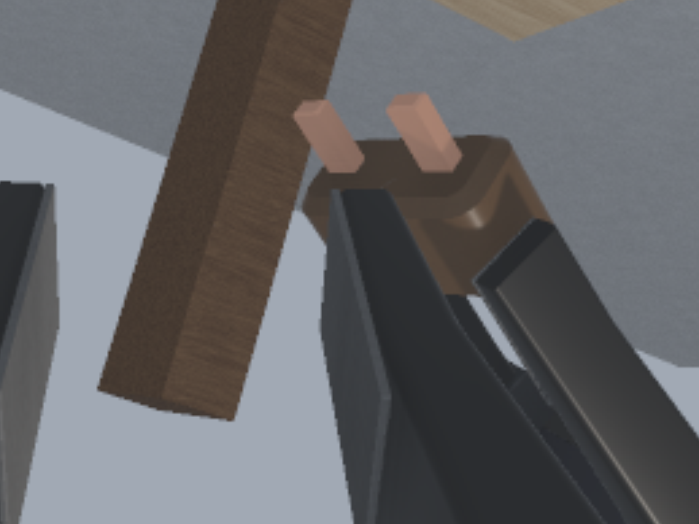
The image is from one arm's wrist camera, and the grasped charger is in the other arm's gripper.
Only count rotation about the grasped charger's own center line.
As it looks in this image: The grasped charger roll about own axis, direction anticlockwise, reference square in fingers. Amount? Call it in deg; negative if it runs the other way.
+19
